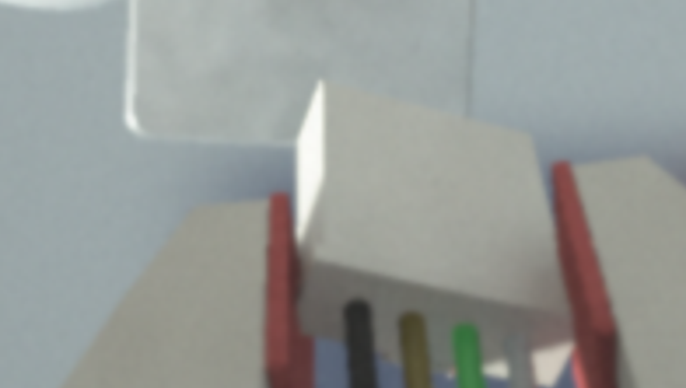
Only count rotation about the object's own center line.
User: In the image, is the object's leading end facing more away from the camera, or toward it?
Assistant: away
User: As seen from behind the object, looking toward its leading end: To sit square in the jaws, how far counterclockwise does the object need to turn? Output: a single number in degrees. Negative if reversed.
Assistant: 25
